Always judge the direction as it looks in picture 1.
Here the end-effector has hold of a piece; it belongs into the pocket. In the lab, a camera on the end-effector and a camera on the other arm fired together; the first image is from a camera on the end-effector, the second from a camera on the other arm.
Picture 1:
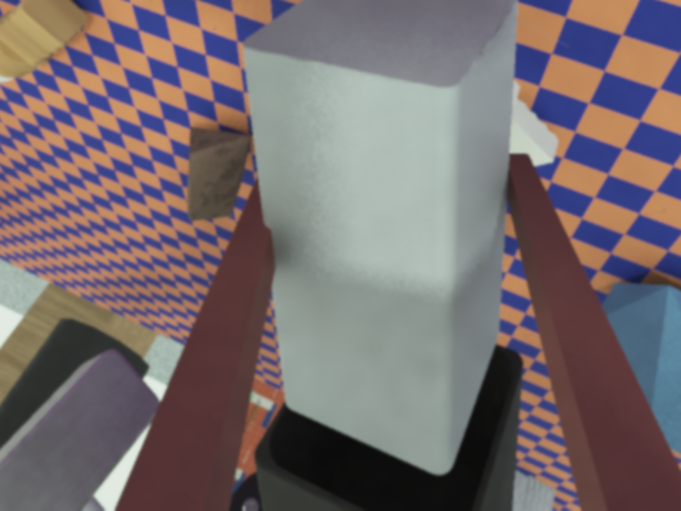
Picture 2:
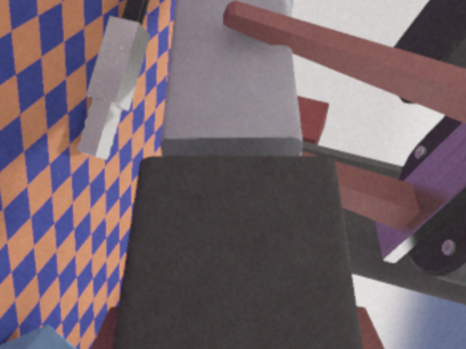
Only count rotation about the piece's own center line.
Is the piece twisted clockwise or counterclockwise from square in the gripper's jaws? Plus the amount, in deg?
Clockwise, 25°

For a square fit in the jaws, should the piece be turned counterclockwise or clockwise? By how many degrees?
Counterclockwise, 25°
